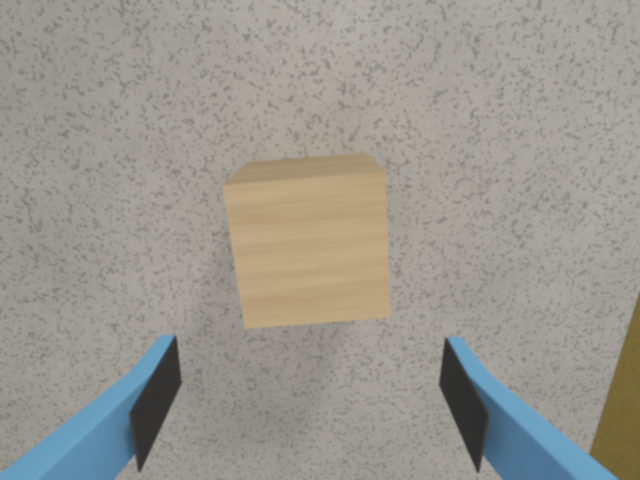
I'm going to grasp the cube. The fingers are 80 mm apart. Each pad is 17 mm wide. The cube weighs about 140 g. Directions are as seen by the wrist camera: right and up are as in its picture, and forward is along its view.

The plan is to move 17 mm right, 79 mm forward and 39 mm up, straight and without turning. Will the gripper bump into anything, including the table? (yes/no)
yes

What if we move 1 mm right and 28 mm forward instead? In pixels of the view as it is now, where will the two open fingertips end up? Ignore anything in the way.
(206, 338) and (421, 339)

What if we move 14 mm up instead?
(179, 312) and (441, 314)
